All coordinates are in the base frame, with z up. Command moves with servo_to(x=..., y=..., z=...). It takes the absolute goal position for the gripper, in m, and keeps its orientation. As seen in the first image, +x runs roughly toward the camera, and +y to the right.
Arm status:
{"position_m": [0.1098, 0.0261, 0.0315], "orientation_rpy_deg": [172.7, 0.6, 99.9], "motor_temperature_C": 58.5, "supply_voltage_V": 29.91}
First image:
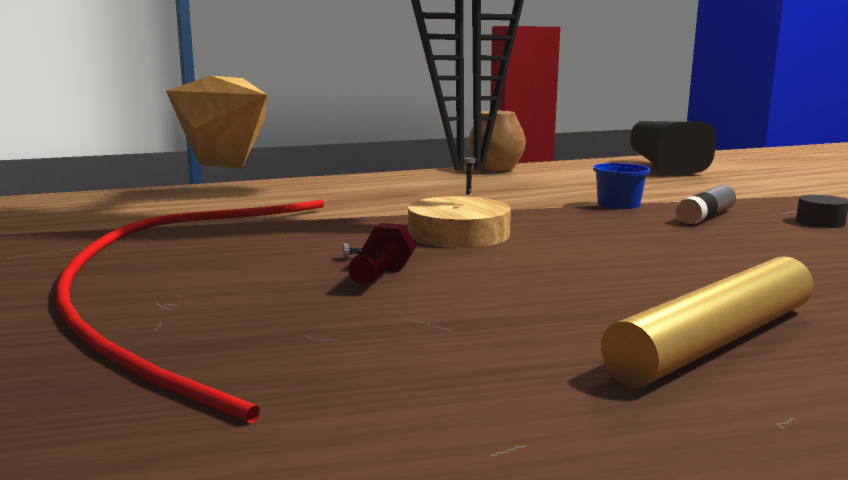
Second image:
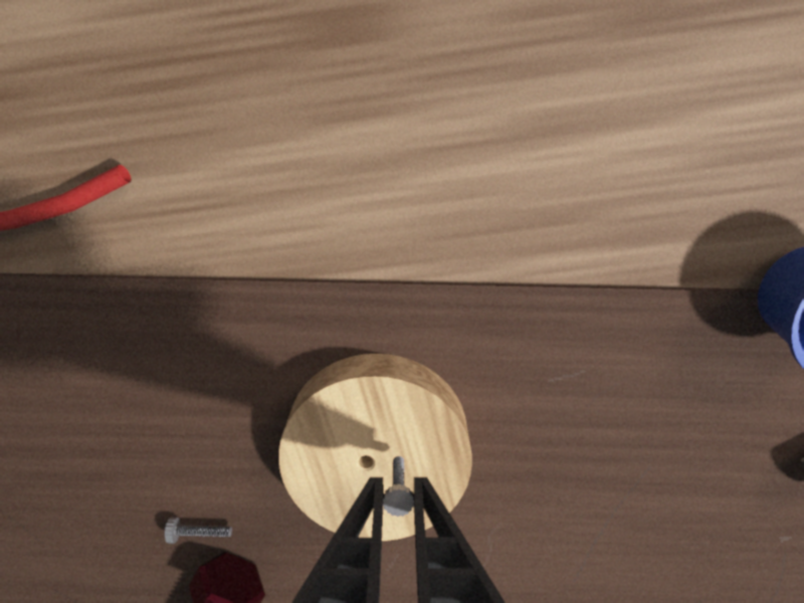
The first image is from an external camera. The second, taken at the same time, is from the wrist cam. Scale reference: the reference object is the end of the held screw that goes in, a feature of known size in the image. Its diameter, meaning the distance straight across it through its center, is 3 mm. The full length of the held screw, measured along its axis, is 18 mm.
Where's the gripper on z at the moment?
0.0315 m
